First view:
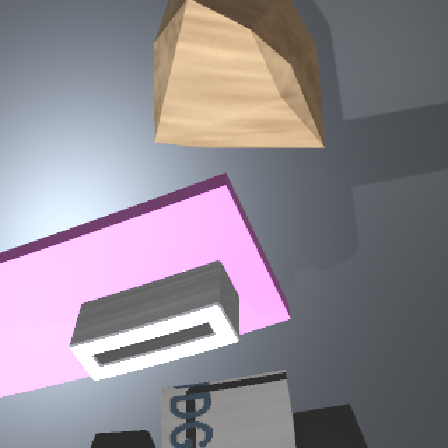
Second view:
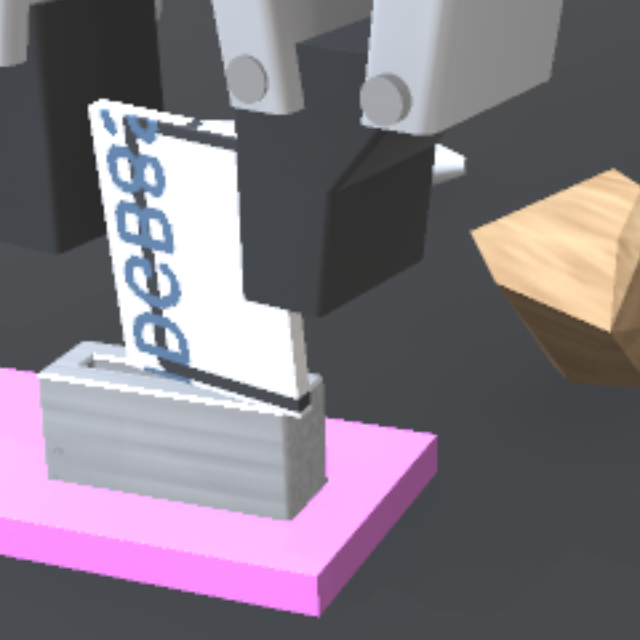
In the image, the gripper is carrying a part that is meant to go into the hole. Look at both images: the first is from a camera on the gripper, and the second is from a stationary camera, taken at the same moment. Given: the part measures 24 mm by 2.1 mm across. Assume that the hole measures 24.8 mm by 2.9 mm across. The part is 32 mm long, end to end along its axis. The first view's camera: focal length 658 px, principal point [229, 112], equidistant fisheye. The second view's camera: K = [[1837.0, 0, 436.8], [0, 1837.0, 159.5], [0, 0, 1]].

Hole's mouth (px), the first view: [152, 346]
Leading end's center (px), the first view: [224, 382]
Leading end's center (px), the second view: [217, 387]
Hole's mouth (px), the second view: [179, 373]
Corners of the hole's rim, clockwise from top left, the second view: [81, 364], [94, 355], [280, 383], [269, 393]
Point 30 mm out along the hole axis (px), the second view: [162, 128]
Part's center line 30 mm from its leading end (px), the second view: [184, 138]
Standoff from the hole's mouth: 4.3 mm
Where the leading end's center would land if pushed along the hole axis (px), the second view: [220, 423]
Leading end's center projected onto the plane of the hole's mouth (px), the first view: [224, 366]
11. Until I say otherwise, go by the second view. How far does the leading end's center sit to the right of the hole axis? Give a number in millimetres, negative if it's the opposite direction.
4.2
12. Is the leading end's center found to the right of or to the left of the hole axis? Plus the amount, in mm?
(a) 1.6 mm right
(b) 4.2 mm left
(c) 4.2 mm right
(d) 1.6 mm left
c
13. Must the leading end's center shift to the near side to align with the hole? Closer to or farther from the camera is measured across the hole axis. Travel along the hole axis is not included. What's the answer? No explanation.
No
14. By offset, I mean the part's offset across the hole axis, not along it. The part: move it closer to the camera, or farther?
Farther
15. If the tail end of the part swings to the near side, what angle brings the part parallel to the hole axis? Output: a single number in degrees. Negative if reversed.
-7
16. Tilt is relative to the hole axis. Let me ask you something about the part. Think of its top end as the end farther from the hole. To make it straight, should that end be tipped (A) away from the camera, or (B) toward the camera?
A
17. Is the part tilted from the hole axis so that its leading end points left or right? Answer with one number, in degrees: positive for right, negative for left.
4
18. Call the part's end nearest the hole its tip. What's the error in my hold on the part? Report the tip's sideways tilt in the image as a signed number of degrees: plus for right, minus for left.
4°
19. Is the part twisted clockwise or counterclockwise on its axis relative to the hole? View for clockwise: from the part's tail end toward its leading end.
Clockwise
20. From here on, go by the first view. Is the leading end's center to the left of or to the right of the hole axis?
Right
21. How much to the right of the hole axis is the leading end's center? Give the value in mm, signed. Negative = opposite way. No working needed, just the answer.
14.3
